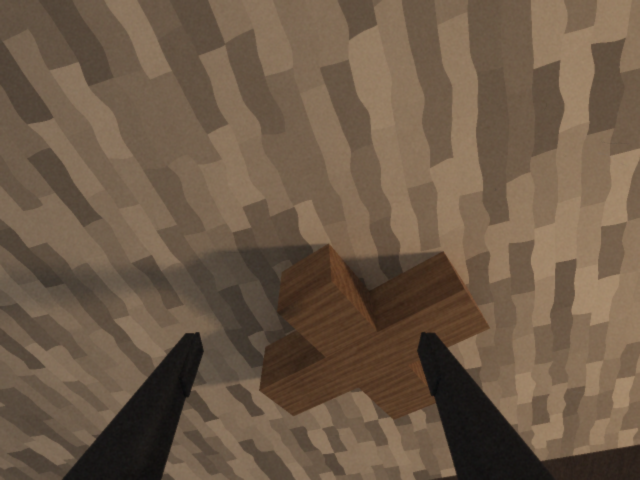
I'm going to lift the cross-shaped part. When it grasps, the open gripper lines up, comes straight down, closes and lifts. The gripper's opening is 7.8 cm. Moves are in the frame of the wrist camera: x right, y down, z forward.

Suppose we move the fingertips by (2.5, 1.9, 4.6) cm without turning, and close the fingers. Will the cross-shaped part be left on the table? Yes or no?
No

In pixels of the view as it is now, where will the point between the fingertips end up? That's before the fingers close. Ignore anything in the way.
(363, 353)

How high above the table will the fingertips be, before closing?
2.3 cm

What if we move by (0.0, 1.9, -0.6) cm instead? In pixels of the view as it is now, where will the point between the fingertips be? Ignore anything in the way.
(310, 400)

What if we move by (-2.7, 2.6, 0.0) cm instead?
(235, 413)
